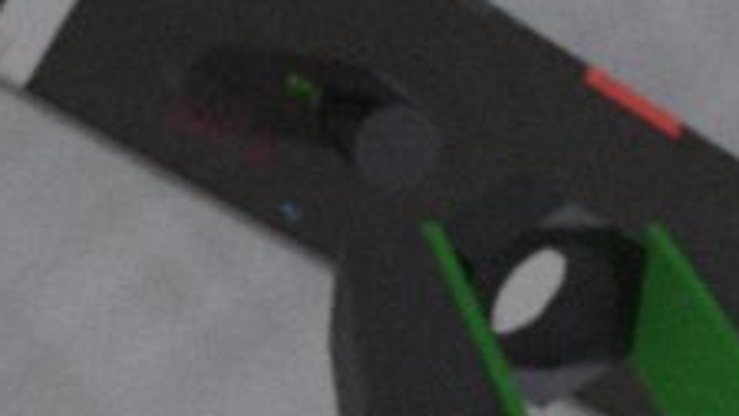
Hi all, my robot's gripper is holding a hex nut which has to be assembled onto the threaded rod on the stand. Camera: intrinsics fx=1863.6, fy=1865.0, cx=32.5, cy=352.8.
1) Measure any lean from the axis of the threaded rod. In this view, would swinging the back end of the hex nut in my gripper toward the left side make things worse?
No
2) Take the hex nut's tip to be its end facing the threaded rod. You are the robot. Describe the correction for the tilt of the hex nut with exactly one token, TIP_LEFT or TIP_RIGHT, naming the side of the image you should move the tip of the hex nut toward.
TIP_RIGHT
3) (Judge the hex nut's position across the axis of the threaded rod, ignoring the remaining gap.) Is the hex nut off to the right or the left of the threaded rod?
It's off to the left.
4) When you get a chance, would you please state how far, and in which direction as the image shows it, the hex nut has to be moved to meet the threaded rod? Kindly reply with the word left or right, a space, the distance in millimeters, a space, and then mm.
right 1.2 mm
